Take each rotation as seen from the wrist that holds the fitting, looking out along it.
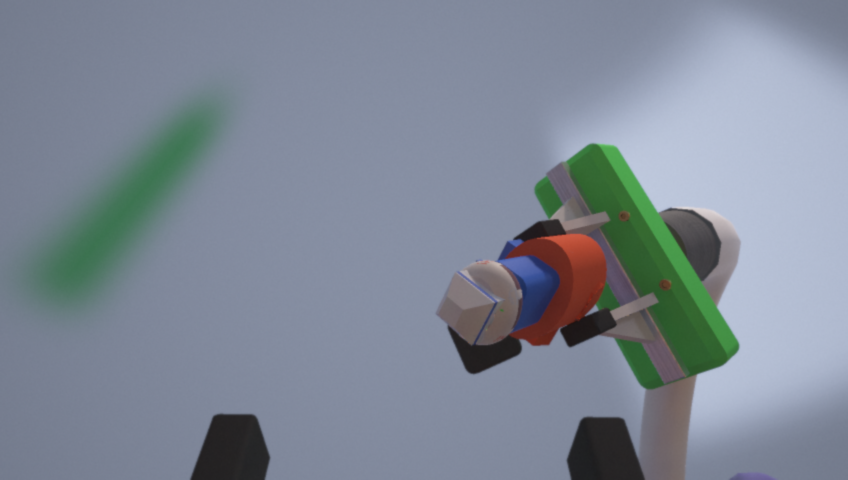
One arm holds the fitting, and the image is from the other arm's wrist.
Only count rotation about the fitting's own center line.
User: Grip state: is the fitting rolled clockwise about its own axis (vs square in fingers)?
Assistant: yes
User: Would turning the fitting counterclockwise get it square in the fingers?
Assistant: yes
